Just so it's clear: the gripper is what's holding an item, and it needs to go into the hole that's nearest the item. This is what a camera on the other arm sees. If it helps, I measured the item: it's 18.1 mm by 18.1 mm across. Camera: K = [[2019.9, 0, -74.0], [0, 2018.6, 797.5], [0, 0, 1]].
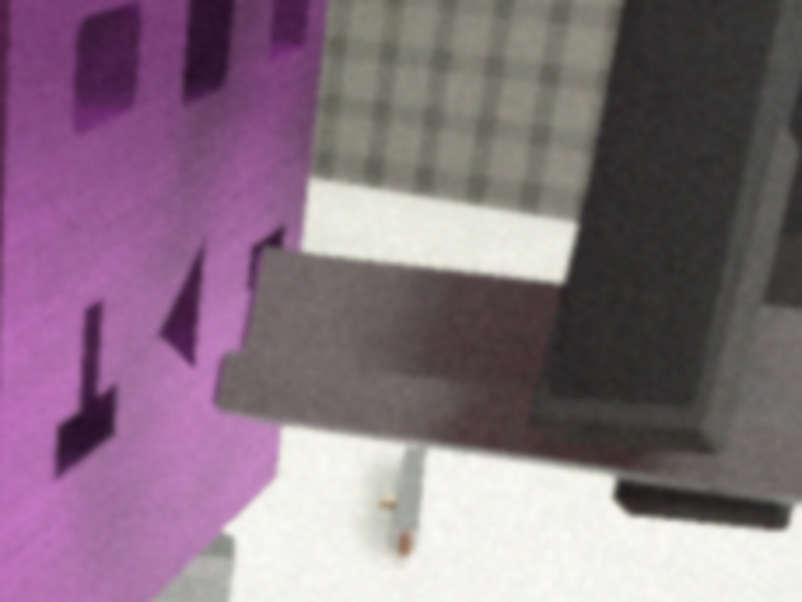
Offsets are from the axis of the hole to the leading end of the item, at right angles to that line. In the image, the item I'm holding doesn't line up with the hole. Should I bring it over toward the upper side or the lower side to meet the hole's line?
lower
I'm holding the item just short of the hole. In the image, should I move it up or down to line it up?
down
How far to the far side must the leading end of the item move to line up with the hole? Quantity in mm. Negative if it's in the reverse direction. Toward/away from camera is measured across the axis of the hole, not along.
2.3
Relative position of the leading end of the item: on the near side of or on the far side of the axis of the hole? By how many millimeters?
Near side, 2.3 mm
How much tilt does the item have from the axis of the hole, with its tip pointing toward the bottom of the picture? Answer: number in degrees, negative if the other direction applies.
1
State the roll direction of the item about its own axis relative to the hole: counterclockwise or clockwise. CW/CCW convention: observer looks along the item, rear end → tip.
Clockwise
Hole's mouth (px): [89, 382]
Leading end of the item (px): [247, 333]
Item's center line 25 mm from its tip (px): [473, 363]
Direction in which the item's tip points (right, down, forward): [-0.89, -0.22, 0.39]
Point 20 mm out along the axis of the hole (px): [254, 410]
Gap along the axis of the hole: 18.2 mm
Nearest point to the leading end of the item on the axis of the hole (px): [238, 407]
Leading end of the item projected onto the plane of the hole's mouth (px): [94, 309]
